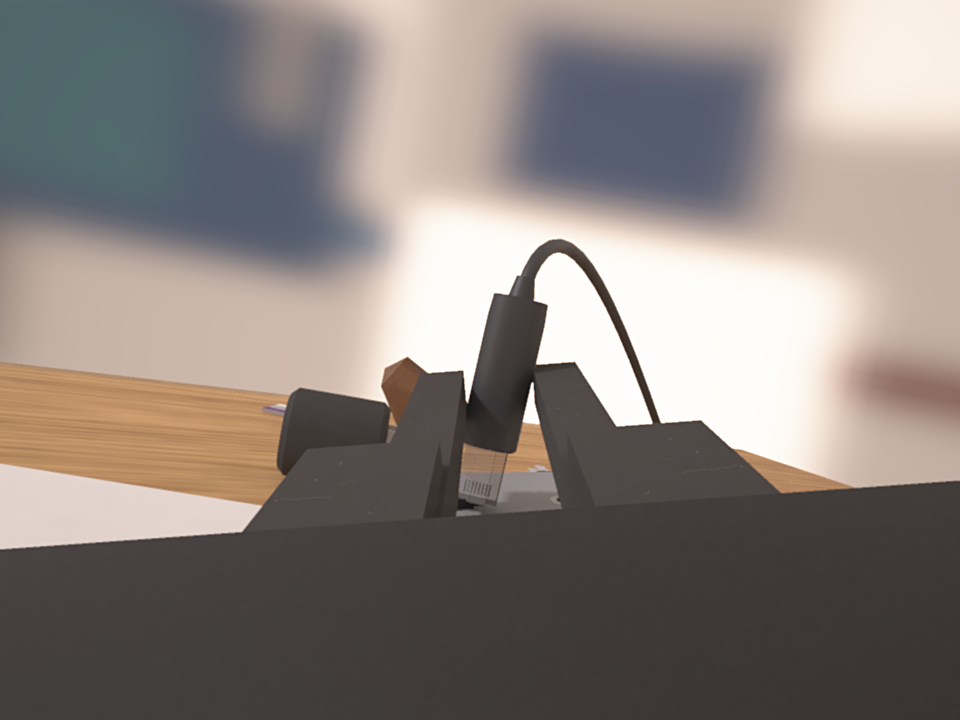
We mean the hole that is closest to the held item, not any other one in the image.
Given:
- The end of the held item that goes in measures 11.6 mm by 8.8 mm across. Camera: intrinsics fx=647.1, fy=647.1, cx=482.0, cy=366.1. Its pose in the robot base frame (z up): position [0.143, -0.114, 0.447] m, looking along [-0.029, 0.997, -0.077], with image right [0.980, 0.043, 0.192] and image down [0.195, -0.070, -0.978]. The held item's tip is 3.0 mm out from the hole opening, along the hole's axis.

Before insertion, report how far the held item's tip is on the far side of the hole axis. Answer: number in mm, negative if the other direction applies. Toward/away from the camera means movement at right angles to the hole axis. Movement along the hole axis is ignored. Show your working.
Leading end at (475, 498), hole at (460, 502)
Gap along the axis ≈ 3.0 mm
Pushed straight in, it lands at (474, 509)
Its miss has a component of 5.7 px towards the camera
Scale that way ≈ 1.16 px/mm
Offset = 5.7 / 1.16 = 4.9 mm
Answer: -4.9

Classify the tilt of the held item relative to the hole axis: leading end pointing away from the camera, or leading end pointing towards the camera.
Towards

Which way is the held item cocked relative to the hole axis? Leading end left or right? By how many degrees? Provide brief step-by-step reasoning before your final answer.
Leading end at (475, 498)
50 mm back along its center line: (515, 321)
If it were straight, that would be at (485, 317)
The difference has a component of 30.6 px right
At about 3.7 px/mm, that's 30.6 / 3.7 = 8.3 mm
Its rear end leans asin(8.3 / 50) = 10° that way, so its leading end points left
Answer: Left, 10 degrees

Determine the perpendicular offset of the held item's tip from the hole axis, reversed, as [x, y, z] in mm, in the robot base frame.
[-4.2, 4.7, -0.4]

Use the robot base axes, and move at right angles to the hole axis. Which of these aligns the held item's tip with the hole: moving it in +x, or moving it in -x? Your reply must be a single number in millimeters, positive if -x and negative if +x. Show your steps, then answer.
Move right ≈ -4.0 mm, along [0.99, 0.05, 0.14]
Move away from the camera ≈ 4.9 mm, along [-0.05, 1.00, 0.03]
x: -4.0 × 0.99 + 4.9 × -0.05 = -4.2 mm
Answer: +4.2

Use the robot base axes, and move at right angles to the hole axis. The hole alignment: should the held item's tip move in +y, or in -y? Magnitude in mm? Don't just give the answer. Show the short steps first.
Move right ≈ -4.0 mm, along [0.99, 0.05, 0.14]
Move away from the camera ≈ 4.9 mm, along [-0.05, 1.00, 0.03]
y: -4.0 × 0.05 + 4.9 × 1.0 = 4.7 mm
Answer: +y, 4.7 mm

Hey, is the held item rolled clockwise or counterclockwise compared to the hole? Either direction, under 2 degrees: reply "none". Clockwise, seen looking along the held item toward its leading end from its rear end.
Clockwise

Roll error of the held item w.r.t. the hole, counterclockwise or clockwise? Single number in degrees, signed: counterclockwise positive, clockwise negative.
-15

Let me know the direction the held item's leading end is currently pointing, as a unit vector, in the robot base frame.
[-0.03, -0.04, -1.00]

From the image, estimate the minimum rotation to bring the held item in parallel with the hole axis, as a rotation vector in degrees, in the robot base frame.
[4, -9, 0]
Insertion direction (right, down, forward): [-0.06, 0.99, 0.11]
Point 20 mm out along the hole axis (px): (464, 433)
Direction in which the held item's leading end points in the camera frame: [-0.22, 0.97, 0.04]
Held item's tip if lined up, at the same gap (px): (461, 492)
